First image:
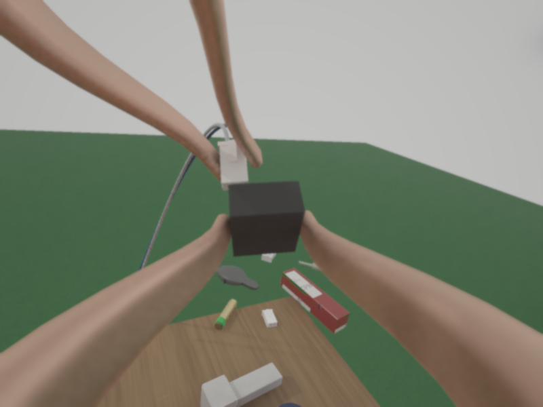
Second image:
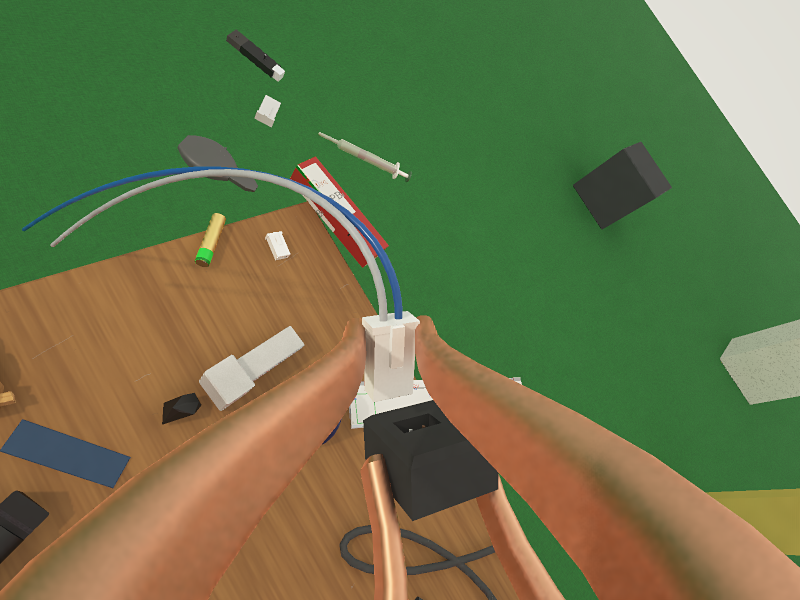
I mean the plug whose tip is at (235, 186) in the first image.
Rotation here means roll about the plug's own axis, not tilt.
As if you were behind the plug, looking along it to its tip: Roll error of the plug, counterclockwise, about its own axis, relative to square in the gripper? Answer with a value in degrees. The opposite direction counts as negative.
+23
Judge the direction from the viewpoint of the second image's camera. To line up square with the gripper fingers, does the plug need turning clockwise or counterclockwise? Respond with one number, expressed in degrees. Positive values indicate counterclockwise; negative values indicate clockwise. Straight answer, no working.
-23
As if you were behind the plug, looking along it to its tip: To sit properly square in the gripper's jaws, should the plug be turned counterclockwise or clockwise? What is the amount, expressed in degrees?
23° clockwise
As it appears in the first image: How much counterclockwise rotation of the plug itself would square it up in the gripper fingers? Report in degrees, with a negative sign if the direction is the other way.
+23
